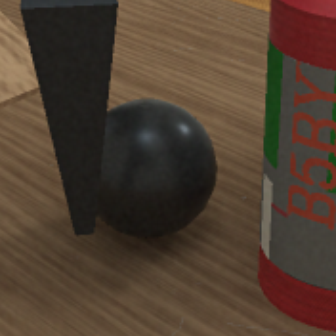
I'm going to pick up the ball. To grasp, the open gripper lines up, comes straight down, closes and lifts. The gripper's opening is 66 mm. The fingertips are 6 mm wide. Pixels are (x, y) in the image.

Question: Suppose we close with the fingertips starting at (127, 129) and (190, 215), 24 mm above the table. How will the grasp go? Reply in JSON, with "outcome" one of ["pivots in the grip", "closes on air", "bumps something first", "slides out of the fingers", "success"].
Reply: {"outcome": "success"}
